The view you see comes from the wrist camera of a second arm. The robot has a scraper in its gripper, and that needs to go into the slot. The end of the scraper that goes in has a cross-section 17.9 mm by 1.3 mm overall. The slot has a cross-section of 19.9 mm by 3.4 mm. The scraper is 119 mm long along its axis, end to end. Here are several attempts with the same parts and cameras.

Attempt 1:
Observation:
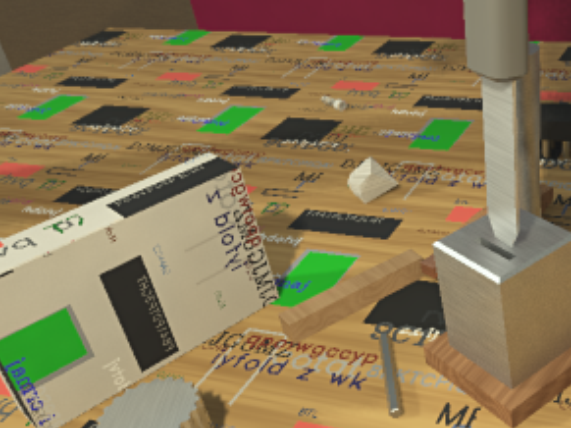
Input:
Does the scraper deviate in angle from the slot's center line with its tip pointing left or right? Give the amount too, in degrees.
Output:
Left, 4°

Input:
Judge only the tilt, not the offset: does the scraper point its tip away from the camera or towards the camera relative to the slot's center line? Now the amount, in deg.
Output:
Towards, 3°

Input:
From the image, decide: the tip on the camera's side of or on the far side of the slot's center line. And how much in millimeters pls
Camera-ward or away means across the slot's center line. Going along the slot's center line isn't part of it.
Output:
Far side, 3 mm

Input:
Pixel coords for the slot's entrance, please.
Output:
(494,248)

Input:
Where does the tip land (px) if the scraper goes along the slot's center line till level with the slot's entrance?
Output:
(503,242)

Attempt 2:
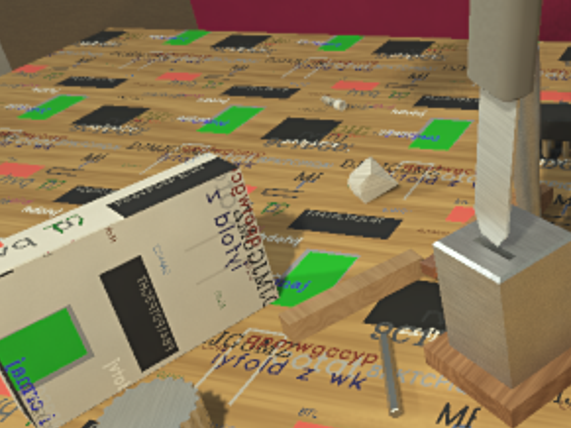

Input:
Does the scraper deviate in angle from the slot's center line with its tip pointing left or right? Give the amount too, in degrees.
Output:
Left, 8°

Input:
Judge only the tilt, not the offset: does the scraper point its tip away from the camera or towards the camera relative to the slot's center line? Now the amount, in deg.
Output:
Away, 9°

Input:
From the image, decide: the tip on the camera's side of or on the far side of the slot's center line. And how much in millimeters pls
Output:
Far side, 2 mm

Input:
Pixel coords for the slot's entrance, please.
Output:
(494,248)

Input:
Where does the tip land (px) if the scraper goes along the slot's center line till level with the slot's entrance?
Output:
(490,245)

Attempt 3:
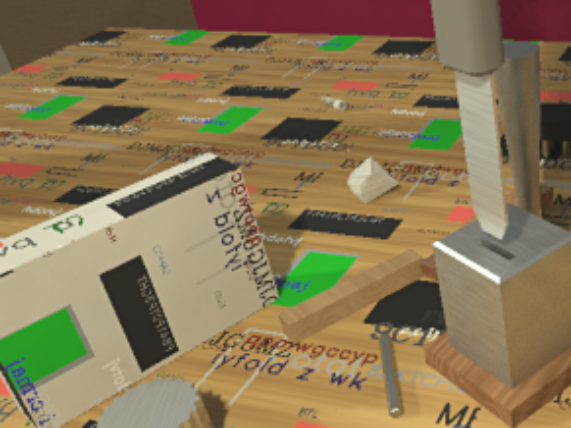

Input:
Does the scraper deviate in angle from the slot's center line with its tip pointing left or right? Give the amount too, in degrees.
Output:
0°

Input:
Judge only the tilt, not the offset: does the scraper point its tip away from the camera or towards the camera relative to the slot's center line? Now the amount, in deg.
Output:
0°

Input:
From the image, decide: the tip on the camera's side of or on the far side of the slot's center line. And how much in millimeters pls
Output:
0 mm

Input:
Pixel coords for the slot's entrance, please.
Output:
(494,248)

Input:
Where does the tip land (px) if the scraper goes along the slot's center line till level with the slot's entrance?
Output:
(494,248)

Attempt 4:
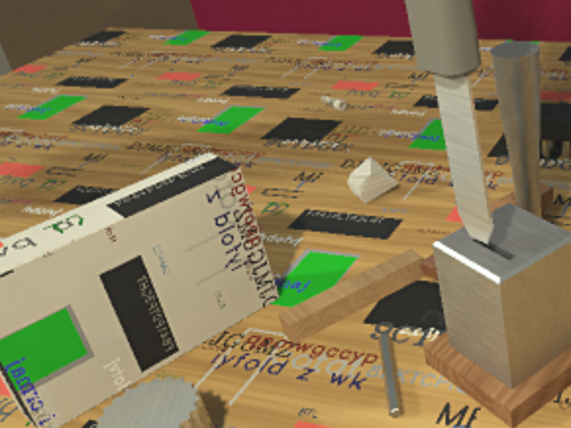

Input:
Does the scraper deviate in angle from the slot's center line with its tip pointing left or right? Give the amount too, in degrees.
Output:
Right, 2°

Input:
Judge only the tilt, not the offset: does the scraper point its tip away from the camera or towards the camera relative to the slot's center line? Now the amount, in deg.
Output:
Towards, 3°

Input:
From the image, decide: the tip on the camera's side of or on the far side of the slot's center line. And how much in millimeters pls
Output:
0 mm

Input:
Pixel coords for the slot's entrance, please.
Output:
(494,248)

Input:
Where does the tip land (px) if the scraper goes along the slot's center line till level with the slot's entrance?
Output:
(480,250)

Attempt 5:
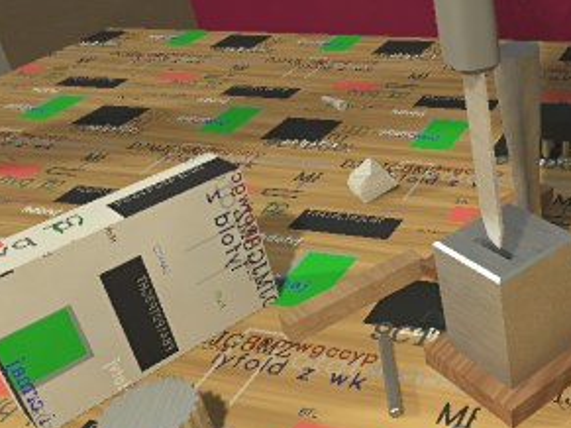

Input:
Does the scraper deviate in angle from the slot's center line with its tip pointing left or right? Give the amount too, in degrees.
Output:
0°

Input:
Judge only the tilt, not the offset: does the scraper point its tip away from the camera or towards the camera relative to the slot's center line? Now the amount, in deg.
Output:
Towards, 4°

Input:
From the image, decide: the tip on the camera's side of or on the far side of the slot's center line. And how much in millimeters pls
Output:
Camera's side, 8 mm

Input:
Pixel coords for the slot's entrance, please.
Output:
(494,248)

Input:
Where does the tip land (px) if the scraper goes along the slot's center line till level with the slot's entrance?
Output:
(496,260)

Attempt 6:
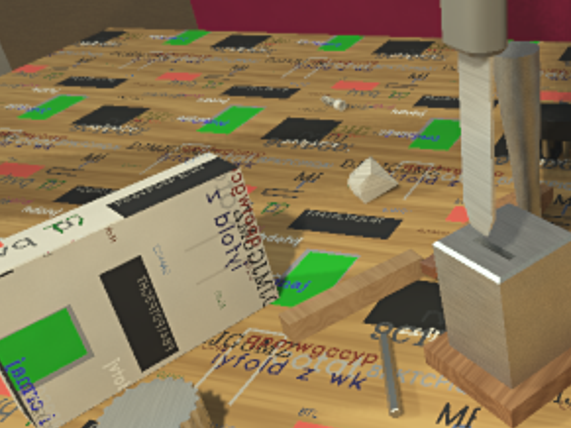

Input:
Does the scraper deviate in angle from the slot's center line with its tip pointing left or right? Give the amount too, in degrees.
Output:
Left, 5°

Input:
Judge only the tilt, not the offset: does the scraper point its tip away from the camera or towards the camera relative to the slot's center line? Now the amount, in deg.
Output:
Towards, 4°

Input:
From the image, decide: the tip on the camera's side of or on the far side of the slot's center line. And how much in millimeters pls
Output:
Camera's side, 8 mm

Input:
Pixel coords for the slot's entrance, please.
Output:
(494,248)

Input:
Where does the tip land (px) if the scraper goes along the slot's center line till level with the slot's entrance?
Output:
(483,262)

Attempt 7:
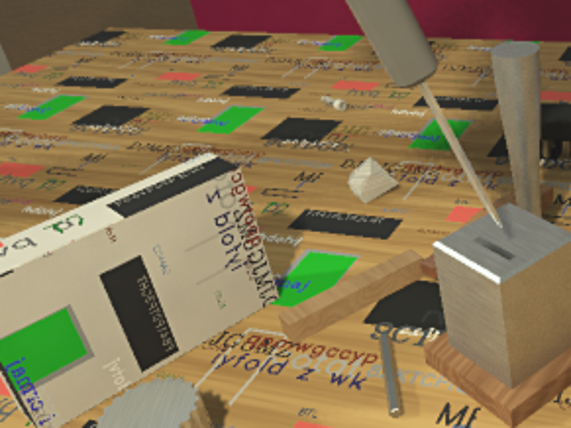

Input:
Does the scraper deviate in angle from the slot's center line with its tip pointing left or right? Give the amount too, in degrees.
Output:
Right, 18°

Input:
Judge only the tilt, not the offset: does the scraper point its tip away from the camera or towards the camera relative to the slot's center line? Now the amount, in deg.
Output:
Away, 5°

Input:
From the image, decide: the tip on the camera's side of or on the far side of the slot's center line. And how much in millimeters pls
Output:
Camera's side, 1 mm

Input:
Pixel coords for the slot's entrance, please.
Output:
(494,248)

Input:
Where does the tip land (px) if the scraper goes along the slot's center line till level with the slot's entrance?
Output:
(499,248)

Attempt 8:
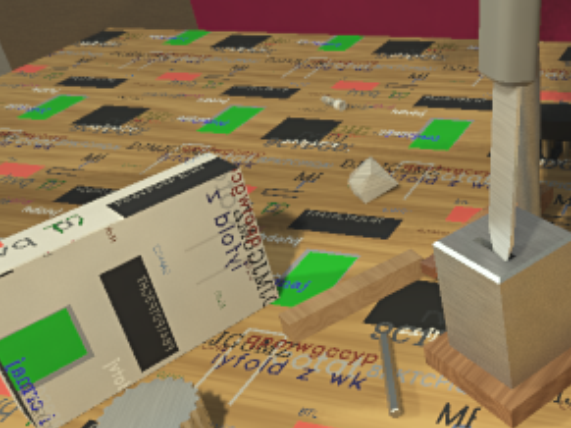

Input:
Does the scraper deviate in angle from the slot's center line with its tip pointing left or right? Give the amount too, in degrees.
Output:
Left, 8°

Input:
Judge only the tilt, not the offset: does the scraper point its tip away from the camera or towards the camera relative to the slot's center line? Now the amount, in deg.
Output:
Towards, 7°

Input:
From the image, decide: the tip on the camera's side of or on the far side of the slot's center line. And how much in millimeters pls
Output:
Camera's side, 7 mm

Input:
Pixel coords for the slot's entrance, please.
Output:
(494,248)

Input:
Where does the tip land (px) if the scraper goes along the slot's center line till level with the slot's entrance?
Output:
(500,257)
